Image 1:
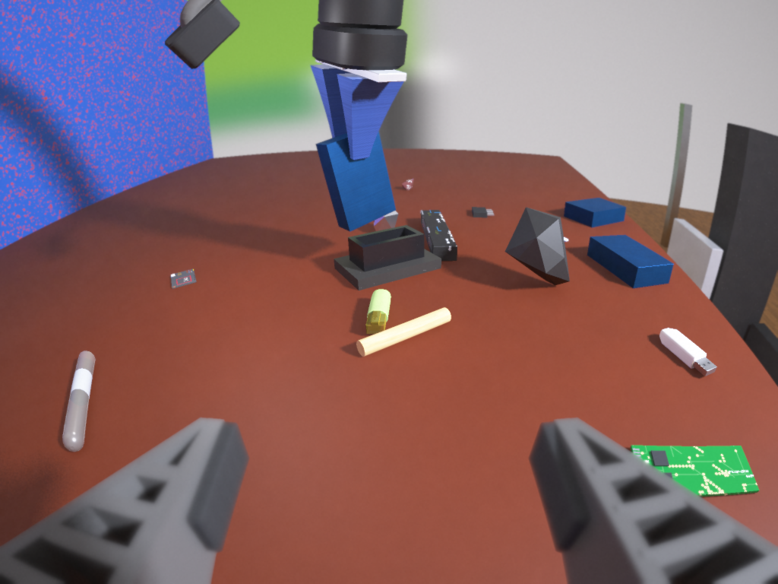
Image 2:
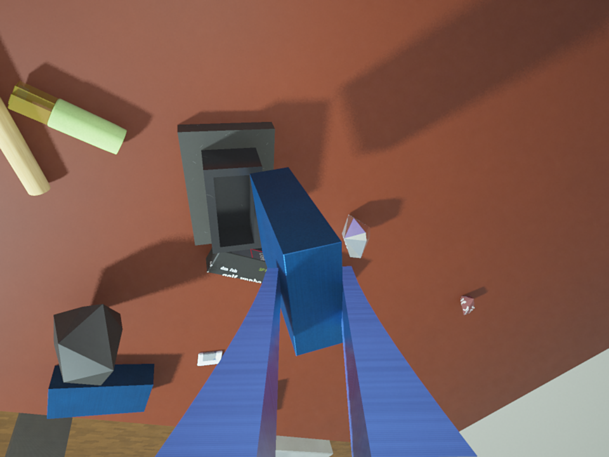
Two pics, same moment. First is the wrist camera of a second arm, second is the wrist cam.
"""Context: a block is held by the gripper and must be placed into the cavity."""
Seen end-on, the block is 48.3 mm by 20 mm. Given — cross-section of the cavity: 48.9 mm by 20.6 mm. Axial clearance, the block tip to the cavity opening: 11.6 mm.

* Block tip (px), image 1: x=367, y=218
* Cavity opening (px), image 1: x=386, y=235
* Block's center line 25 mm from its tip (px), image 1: x=360, y=192
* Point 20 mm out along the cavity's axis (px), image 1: x=385, y=213
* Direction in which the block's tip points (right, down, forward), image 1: [0.20, 0.82, 0.53]
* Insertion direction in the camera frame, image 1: [0.03, 0.89, 0.46]
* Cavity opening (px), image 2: x=235, y=213
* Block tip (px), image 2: x=274, y=212
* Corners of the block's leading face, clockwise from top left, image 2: x=249, y=173, x=288, y=166, x=296, y=245, x=262, y=252
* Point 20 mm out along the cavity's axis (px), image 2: x=240, y=236
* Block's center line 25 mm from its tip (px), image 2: x=285, y=234
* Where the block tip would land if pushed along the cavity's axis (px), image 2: x=270, y=199
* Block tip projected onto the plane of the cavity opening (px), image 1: x=368, y=230

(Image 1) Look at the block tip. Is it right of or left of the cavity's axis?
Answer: Left

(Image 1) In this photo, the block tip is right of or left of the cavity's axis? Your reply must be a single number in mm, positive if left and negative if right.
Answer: 15.3

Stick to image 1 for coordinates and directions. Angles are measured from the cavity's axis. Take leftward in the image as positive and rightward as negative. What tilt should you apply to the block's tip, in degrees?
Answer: 10°

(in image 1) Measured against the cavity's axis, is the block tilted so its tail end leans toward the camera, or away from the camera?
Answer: Toward

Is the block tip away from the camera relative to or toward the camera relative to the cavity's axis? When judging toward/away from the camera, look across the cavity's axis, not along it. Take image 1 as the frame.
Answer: Away

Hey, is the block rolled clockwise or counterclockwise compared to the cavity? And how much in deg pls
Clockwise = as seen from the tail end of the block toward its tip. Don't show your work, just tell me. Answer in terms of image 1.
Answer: 6° counterclockwise

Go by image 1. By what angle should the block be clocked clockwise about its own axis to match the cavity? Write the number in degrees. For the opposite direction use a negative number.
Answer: 6
